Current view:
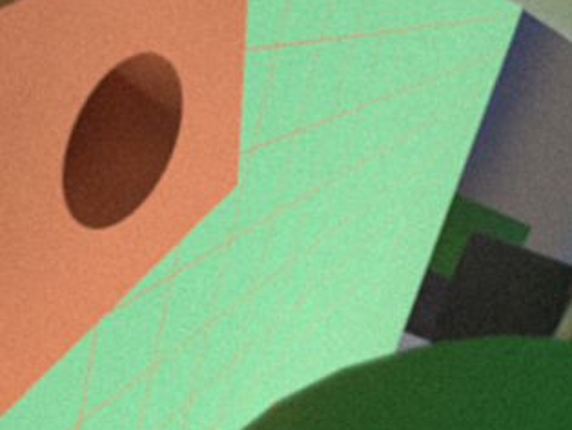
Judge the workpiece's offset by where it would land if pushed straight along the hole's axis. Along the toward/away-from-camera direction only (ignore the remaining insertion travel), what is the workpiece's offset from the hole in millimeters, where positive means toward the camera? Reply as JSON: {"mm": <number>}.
{"mm": 1.4}
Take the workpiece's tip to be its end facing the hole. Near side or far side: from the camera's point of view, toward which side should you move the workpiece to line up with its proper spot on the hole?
Far side
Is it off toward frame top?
No
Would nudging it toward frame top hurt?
No
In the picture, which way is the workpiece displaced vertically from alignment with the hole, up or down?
Down
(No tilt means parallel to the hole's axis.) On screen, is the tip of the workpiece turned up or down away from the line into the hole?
down
